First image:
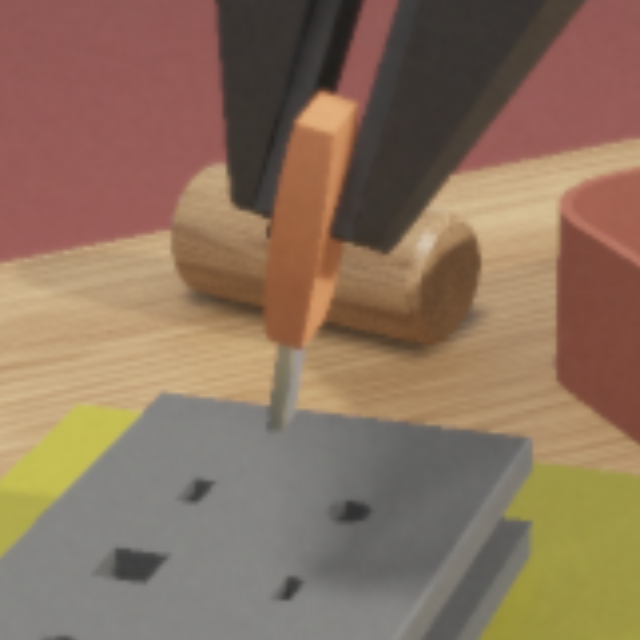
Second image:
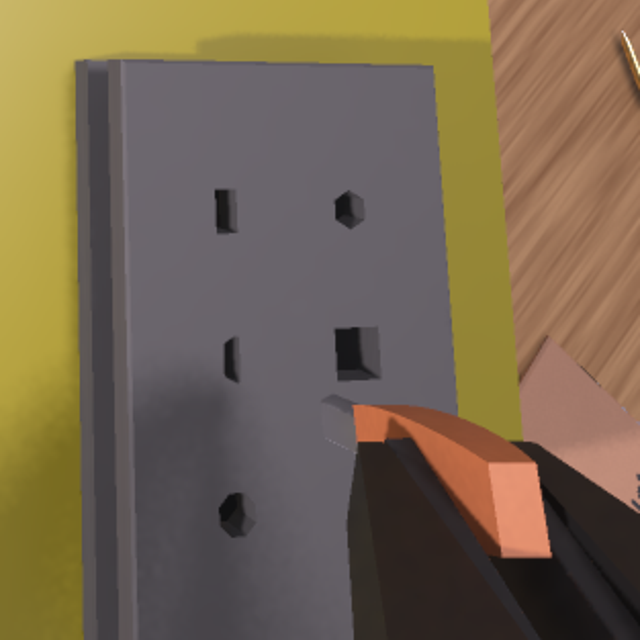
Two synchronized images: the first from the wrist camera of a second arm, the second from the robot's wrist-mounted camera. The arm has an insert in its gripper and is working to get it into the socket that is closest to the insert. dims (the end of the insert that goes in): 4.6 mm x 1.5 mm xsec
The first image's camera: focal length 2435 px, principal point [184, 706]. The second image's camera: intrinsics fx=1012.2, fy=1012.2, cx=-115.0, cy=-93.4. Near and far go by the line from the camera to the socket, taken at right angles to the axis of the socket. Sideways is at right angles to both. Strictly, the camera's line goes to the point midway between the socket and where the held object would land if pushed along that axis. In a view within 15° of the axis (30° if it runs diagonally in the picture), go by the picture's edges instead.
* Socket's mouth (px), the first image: [288, 589]
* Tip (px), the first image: [281, 420]
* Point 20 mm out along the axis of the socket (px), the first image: [279, 394]
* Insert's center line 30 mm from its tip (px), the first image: [324, 128]
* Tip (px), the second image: [329, 418]
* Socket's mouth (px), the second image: [231, 359]
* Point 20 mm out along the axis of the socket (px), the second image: [345, 417]
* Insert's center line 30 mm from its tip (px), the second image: [507, 503]
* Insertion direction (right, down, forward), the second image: [-0.21, 0.16, 0.96]
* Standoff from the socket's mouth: 17.0 mm
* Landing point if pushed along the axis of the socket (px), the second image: [234, 369]
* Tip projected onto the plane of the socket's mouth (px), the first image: [289, 583]
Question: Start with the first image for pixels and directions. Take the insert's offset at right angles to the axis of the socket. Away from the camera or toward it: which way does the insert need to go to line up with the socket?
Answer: toward
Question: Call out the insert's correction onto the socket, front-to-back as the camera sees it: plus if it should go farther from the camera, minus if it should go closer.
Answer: -1.1 mm
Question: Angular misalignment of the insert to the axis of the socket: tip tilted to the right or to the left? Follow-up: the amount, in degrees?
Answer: Left, 9 degrees
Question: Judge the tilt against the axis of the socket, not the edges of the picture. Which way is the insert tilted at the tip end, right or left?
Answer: Left
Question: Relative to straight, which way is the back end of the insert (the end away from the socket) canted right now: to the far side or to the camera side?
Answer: Camera side
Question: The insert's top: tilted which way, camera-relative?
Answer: Toward the camera.
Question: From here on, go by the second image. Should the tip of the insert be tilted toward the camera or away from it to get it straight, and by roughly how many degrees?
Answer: Toward the camera, 15°
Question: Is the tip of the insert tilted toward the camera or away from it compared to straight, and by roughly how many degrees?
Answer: Away from the camera, 15°
